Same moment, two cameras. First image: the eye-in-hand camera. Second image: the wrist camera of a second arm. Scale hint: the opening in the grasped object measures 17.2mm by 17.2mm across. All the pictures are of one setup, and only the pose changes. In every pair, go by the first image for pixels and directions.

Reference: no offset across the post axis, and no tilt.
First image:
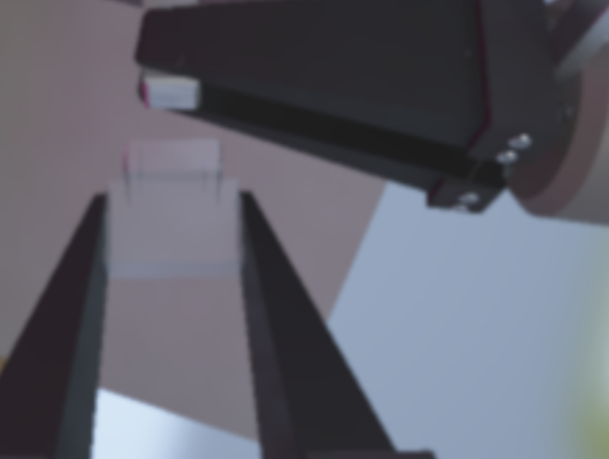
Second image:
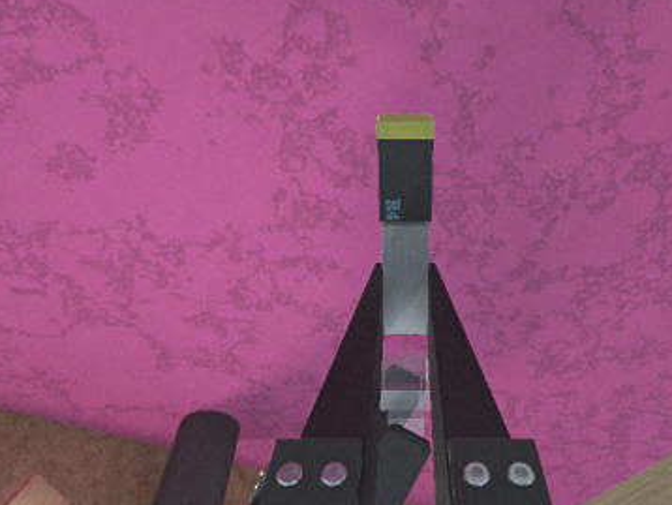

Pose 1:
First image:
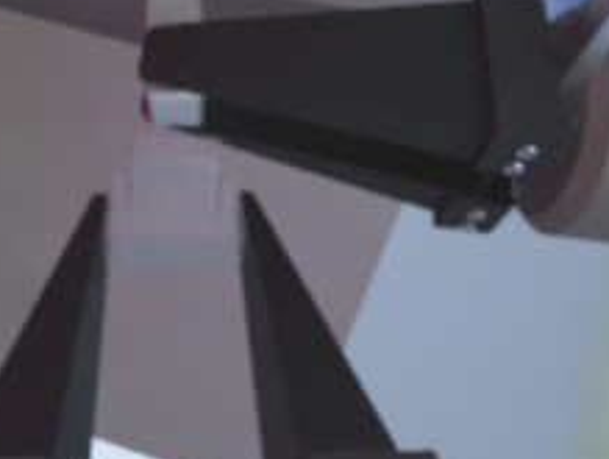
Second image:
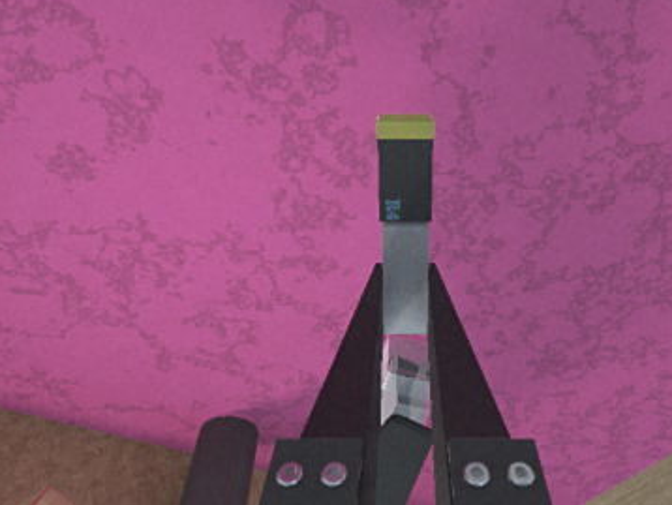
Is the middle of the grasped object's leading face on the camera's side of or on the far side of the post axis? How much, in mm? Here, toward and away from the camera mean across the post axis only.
5 mm to the far side

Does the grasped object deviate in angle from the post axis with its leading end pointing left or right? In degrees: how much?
1° right

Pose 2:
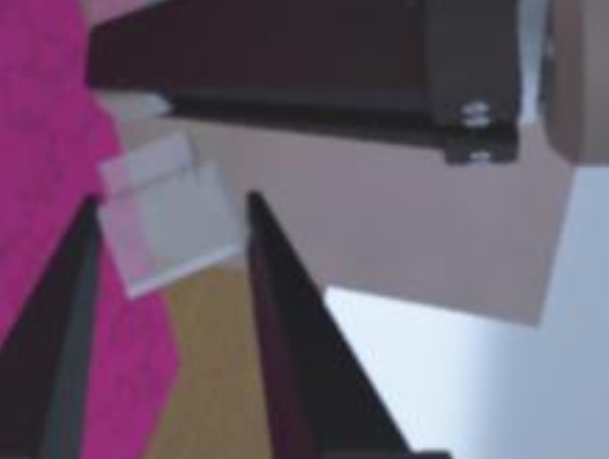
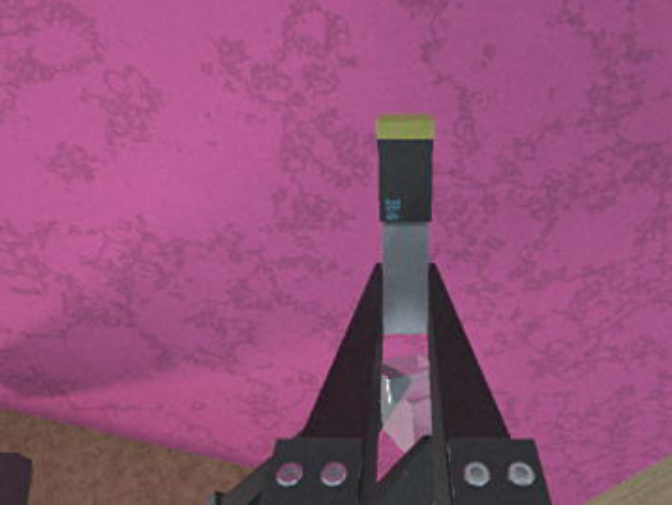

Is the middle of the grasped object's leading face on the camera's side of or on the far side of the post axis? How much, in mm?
0 mm

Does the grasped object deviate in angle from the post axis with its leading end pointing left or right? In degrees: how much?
19° left
